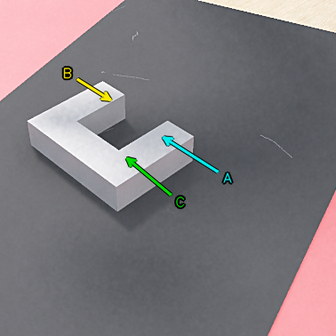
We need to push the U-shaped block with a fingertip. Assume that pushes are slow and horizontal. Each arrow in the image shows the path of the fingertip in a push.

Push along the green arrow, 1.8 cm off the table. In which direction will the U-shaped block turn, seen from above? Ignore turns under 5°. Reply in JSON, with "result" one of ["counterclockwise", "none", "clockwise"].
{"result": "none"}
